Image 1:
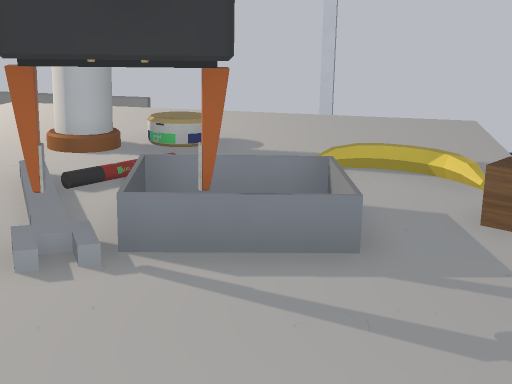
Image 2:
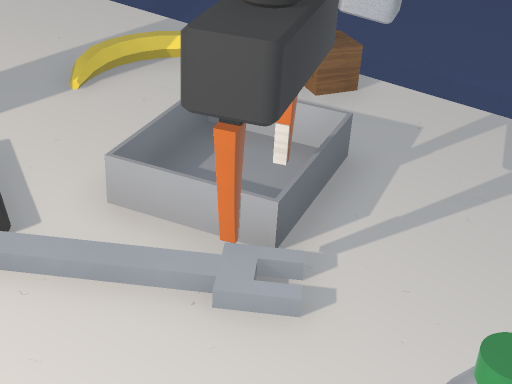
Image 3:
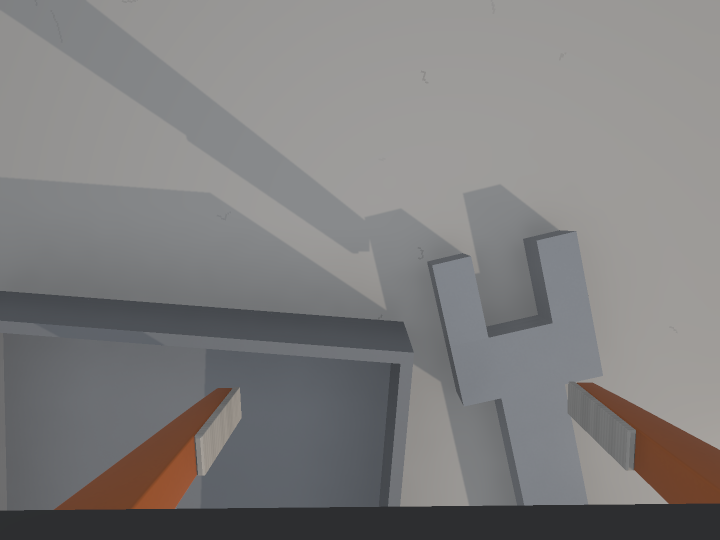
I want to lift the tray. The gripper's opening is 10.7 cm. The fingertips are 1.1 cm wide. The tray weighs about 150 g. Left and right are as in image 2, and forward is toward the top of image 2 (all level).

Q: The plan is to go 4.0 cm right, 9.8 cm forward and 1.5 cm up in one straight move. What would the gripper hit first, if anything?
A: Nothing
